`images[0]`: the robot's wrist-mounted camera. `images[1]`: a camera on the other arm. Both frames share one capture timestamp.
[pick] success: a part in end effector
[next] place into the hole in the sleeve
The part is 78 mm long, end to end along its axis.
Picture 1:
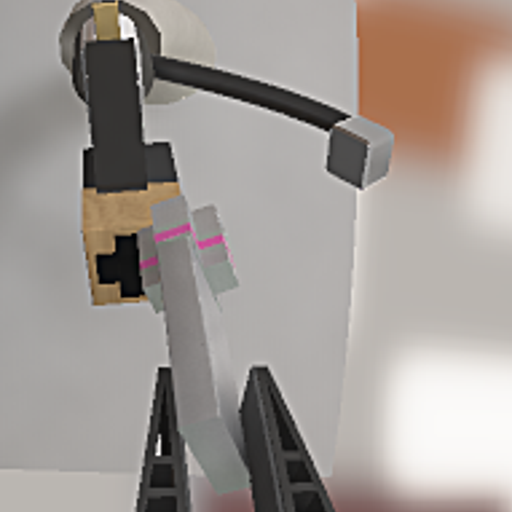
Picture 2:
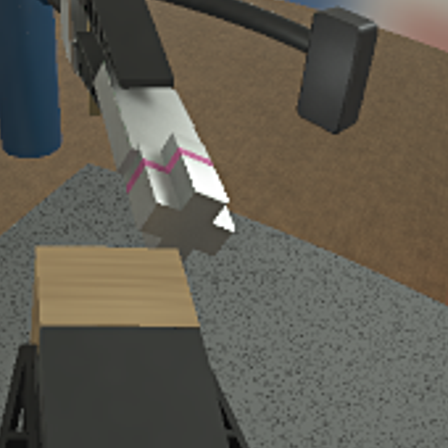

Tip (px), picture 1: [180, 228]
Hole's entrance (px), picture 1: [137, 266]
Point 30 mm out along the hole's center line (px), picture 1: [143, 332]
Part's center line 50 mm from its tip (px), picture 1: [203, 356]
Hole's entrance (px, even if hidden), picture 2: [99, 296]
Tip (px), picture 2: [187, 230]
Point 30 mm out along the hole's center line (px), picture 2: [87, 219]
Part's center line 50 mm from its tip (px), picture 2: [151, 127]
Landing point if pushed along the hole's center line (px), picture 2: [197, 259]
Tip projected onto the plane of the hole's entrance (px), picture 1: [177, 208]
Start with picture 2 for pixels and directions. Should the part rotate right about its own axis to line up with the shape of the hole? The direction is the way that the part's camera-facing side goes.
No
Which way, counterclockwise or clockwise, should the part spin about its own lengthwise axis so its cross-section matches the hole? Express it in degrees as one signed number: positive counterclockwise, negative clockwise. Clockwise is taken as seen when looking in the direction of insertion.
-19
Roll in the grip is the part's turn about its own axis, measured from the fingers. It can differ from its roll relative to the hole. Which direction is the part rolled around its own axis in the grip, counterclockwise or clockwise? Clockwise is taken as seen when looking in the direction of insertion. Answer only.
Counterclockwise
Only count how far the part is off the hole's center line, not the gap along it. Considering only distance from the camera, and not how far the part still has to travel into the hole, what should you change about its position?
Move it farther from the camera
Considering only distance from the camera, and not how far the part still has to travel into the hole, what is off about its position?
It is too close to the camera
